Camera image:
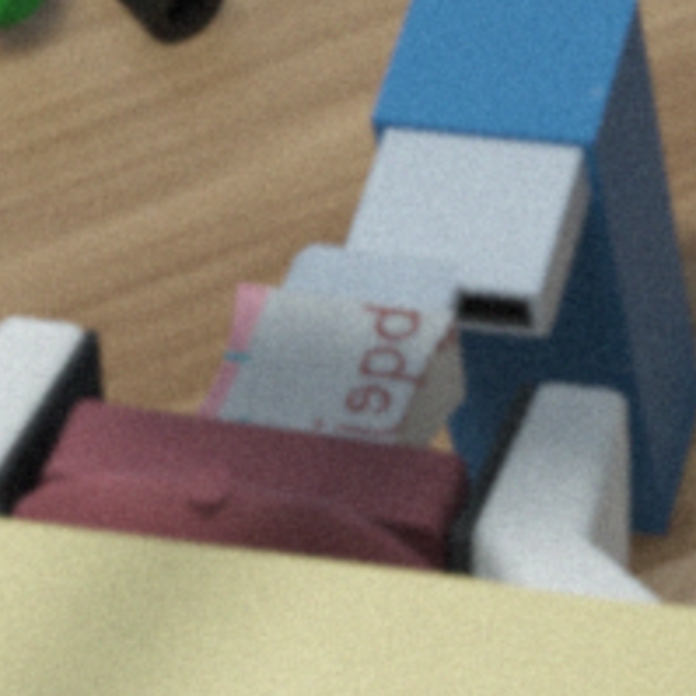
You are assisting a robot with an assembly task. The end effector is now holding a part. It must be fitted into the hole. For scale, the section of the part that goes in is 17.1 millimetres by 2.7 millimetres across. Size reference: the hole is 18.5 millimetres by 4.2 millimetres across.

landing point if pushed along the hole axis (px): [407, 193]
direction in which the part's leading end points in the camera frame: [0.18, -0.67, 0.72]
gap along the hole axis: 9.1 mm

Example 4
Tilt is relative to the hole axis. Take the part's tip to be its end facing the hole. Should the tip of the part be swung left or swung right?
It should be swung left.

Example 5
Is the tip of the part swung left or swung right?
It's swung right.

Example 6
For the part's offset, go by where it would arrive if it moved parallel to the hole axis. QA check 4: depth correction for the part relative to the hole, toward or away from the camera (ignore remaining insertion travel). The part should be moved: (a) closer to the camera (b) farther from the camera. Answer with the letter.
b

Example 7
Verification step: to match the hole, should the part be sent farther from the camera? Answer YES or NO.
YES
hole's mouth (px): [442, 305]

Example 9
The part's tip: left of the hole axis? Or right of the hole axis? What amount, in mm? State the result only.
left, 7.1 mm

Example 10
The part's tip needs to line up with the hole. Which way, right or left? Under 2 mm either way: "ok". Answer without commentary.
right

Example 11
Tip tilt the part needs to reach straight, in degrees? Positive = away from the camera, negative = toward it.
-7°
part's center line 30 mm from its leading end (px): [296, 476]

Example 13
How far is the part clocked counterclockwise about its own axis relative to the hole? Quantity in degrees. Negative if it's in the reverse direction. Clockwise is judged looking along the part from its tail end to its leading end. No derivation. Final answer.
-2
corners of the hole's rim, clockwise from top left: [356, 284], [523, 302], [528, 326], [362, 308]
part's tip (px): [384, 261]
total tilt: 7°
